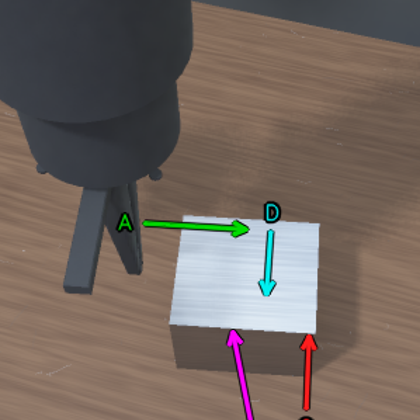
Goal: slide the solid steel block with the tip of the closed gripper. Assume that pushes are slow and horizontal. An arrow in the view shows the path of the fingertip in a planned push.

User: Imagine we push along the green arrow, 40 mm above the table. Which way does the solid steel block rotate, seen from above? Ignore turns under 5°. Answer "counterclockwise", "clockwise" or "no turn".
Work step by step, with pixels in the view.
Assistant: The push goes from (145, 223) to (245, 229).
In the view, it goes mostly right.
The center of mass is at (246, 297). Projected to the push's height, it's at (246, 280).
The push's line passes above the center of mass.
Pushing right, above the center of mass, turns it clockwise.
Answer: clockwise
